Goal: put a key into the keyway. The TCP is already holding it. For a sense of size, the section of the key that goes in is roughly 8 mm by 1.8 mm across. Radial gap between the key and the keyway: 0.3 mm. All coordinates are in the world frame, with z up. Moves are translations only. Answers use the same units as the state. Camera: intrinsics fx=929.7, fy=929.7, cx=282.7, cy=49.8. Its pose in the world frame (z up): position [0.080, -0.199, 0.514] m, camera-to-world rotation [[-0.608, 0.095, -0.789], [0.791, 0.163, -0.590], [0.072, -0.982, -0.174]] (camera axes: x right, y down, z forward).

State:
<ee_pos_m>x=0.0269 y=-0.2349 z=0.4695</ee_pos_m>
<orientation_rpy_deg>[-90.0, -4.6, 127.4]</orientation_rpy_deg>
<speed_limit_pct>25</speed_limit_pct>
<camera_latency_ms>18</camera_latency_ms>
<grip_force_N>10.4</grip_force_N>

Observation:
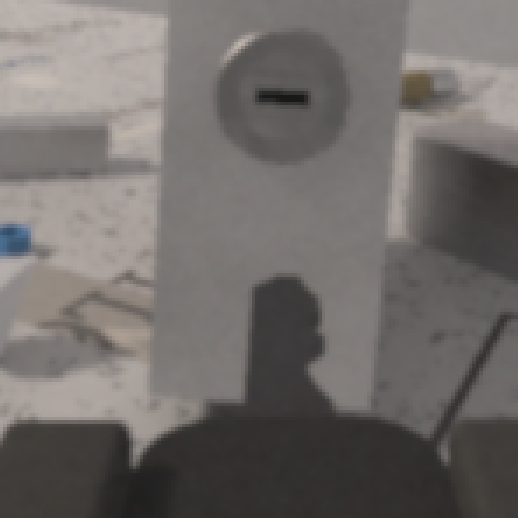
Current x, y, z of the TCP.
x=0.0269 y=-0.2349 z=0.4695
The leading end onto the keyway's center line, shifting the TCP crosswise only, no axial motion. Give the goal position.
x=0.0279 y=-0.2362 z=0.4814
